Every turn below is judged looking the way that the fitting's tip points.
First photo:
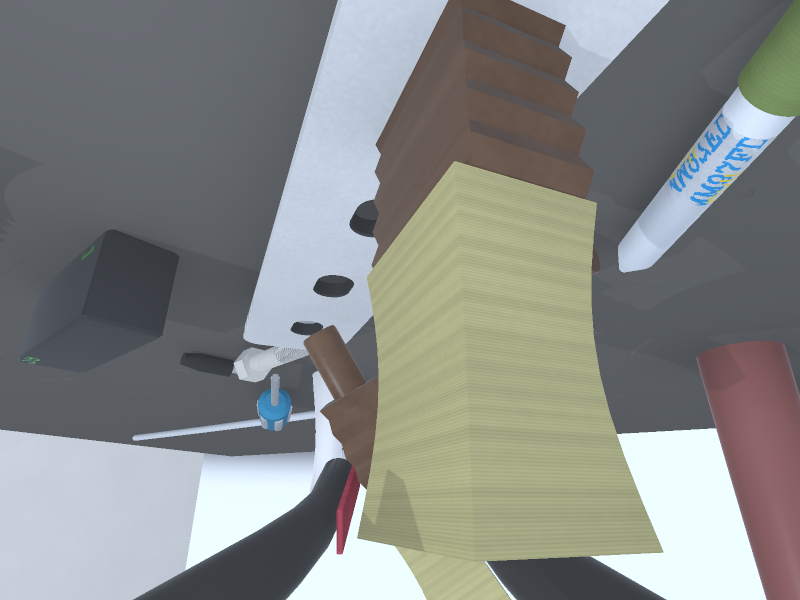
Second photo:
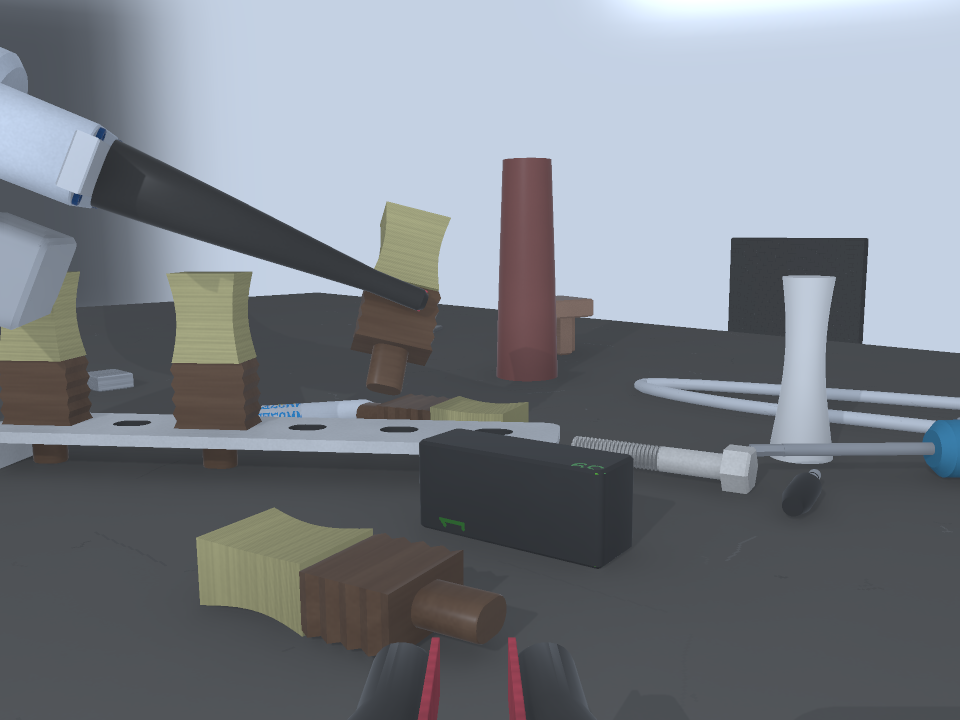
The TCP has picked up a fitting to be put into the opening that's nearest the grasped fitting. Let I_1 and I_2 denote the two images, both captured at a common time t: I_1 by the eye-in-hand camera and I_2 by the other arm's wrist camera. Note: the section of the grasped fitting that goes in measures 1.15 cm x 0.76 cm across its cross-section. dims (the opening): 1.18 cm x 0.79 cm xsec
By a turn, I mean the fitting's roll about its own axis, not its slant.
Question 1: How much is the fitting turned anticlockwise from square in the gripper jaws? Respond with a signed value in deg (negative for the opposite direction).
-7
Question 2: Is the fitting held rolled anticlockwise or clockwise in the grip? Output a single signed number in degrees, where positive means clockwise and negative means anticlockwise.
7
